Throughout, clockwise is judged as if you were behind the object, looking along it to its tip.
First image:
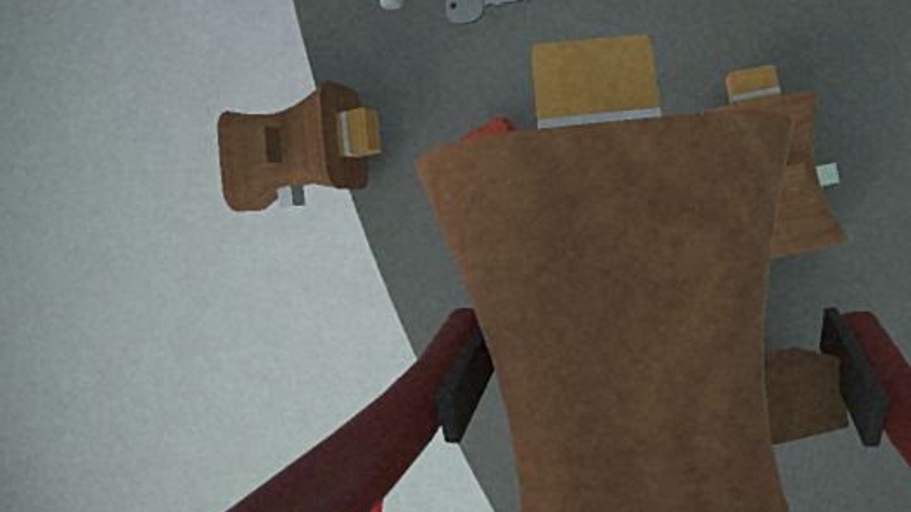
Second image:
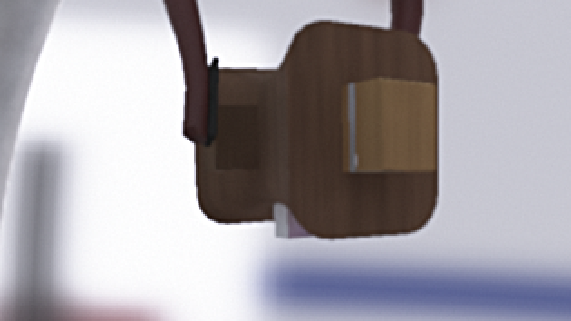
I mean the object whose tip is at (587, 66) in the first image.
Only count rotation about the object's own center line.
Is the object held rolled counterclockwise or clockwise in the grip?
Clockwise
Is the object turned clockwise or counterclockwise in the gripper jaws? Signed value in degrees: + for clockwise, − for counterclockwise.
9
